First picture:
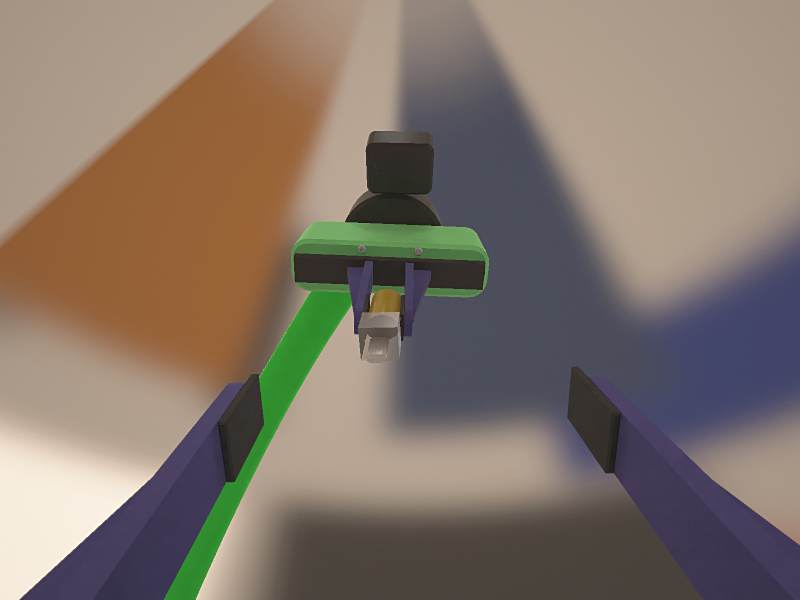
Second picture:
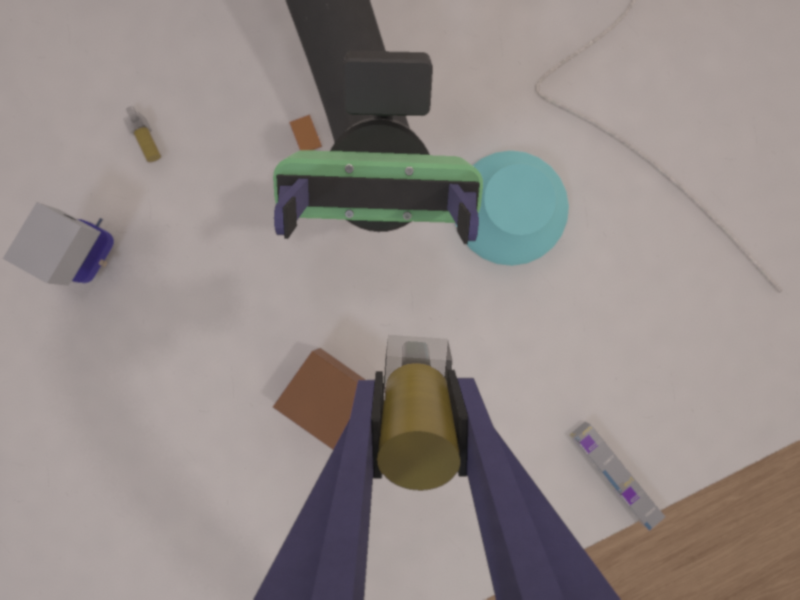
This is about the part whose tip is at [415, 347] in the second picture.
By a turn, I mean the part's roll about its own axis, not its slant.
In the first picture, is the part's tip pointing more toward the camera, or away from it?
Toward

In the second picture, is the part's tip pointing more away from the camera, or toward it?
Away

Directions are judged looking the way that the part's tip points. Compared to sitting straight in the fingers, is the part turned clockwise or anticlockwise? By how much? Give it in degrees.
5° clockwise
